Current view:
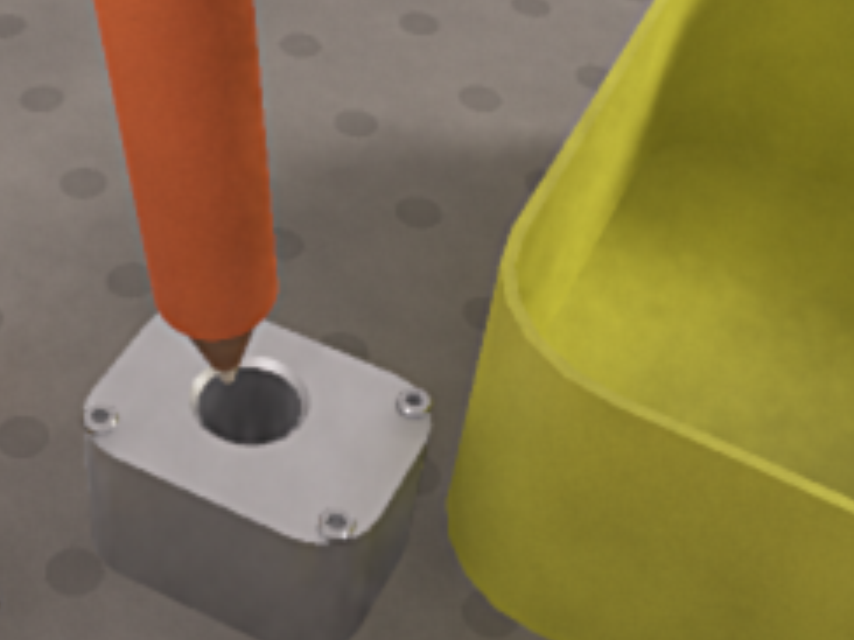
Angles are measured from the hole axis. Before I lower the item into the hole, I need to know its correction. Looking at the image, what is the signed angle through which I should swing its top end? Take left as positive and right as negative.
-5°
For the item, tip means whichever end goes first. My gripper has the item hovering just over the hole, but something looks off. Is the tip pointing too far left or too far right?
Too far right.
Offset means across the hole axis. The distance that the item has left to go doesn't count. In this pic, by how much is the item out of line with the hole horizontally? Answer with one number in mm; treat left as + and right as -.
+4 mm
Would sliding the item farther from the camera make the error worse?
No
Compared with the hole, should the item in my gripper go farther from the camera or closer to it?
It should go farther from the camera.
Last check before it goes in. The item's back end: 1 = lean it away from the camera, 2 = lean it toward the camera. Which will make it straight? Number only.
1
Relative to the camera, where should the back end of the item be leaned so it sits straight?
Away from the camera
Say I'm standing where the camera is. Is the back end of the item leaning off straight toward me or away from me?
Toward
